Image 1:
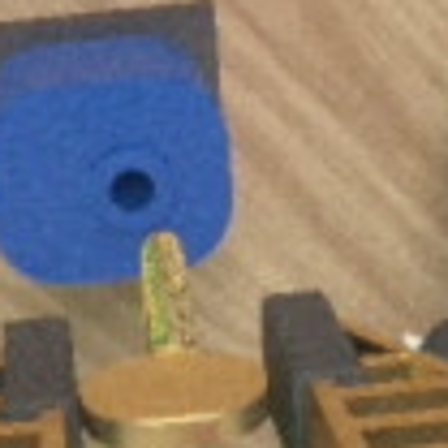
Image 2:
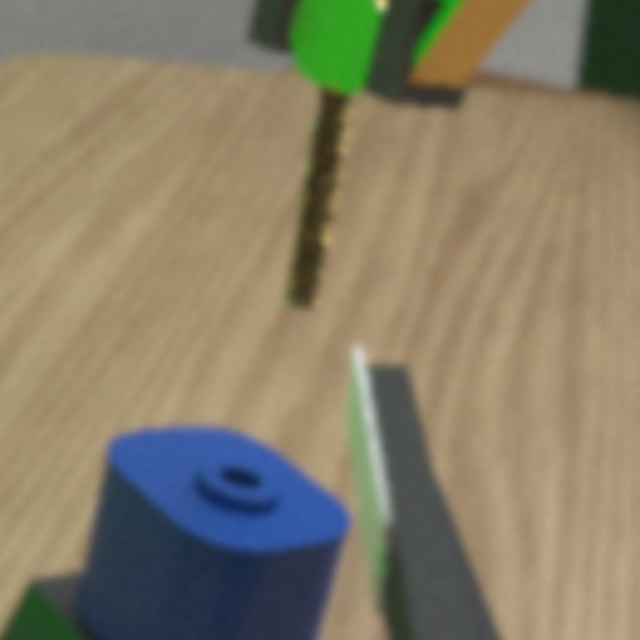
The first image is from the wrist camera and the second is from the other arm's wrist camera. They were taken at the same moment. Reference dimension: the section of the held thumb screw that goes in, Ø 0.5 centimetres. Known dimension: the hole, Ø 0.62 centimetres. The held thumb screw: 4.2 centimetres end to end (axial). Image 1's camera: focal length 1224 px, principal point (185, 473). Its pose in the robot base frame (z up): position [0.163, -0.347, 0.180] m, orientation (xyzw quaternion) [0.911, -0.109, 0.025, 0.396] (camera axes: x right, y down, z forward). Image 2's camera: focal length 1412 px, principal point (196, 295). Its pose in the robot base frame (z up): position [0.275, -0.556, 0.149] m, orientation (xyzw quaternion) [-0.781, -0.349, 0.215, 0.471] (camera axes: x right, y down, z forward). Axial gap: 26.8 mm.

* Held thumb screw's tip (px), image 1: (162, 250)
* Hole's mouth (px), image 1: (132, 191)
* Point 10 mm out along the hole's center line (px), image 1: (138, 216)
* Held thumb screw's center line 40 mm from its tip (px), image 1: (177, 421)
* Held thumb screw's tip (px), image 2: (299, 304)
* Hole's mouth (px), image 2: (240, 477)
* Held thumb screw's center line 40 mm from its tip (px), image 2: (352, 2)
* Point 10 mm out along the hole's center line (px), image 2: (256, 413)
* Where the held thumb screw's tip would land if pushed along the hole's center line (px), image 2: (255, 481)
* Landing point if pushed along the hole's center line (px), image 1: (143, 180)
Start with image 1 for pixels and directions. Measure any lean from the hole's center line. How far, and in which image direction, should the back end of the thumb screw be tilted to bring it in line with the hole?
4° to the right
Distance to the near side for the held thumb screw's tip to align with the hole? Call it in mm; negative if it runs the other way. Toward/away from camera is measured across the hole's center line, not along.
-1
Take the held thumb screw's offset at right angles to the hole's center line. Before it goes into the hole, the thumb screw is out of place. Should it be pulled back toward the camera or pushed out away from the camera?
Pushed out
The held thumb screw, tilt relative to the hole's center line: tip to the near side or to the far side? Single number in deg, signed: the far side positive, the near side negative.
-1
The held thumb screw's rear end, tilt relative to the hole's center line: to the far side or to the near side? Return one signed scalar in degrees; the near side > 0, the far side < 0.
-1
